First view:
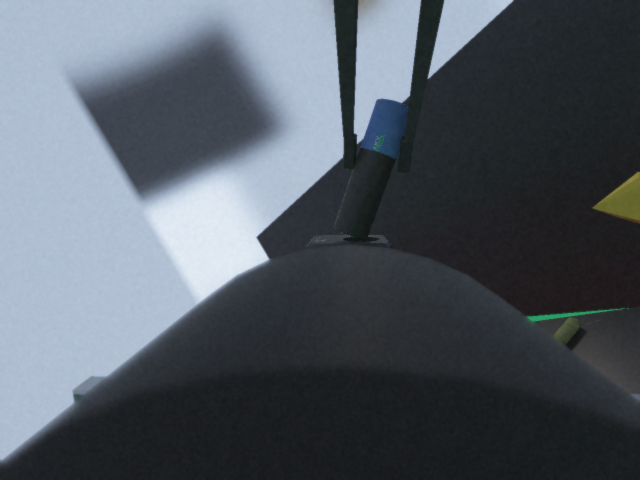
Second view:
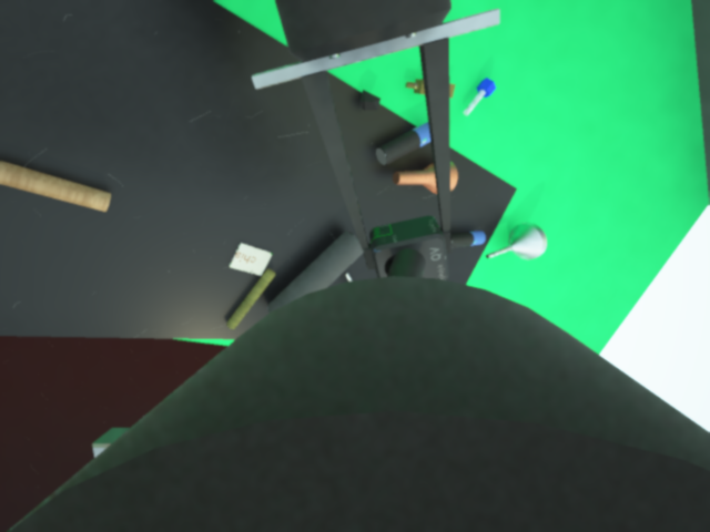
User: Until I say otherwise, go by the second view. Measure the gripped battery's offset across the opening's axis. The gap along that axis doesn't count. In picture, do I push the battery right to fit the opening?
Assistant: No
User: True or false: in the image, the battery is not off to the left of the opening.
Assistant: True
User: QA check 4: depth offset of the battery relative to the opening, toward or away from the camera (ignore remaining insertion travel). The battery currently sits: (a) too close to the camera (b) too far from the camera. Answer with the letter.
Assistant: a
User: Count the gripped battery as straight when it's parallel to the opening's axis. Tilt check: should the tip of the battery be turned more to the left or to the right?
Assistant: left
